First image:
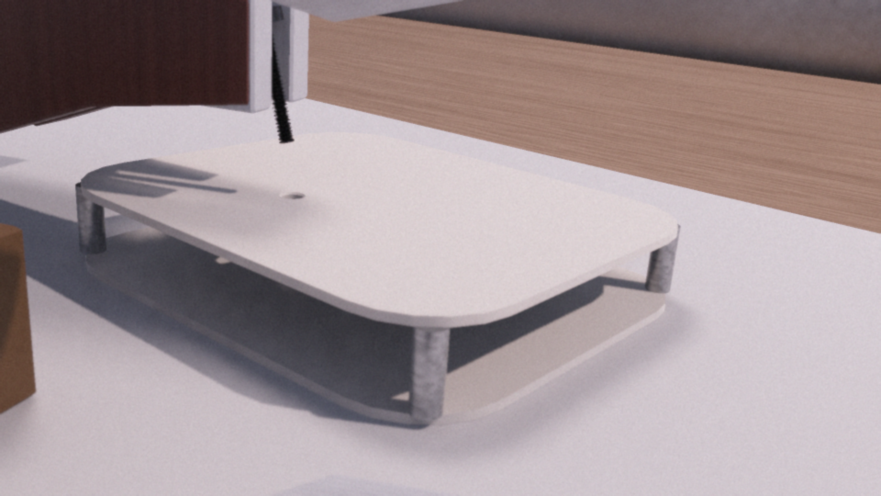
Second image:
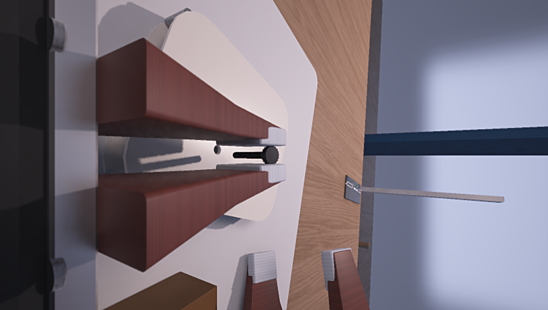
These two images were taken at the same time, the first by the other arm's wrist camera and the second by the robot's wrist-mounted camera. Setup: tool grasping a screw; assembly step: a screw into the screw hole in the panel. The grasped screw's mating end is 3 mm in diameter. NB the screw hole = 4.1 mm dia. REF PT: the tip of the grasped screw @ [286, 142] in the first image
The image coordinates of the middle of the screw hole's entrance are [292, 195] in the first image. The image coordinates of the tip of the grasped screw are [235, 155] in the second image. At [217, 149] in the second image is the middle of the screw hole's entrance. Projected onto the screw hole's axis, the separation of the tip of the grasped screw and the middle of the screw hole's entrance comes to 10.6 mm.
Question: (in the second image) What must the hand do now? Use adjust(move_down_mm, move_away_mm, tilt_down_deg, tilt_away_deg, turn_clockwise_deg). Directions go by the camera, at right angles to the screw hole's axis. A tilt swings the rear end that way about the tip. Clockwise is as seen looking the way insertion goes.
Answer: adjust(-2.6, 0.0, 0, 13, 0)
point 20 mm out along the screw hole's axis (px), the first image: [294, 89]
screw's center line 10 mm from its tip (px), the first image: [276, 87]
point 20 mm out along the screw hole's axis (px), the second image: [251, 149]
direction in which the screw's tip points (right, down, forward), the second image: [-0.70, 0.00, 0.71]
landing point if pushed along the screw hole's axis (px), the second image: [217, 155]
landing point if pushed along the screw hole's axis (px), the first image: [286, 198]
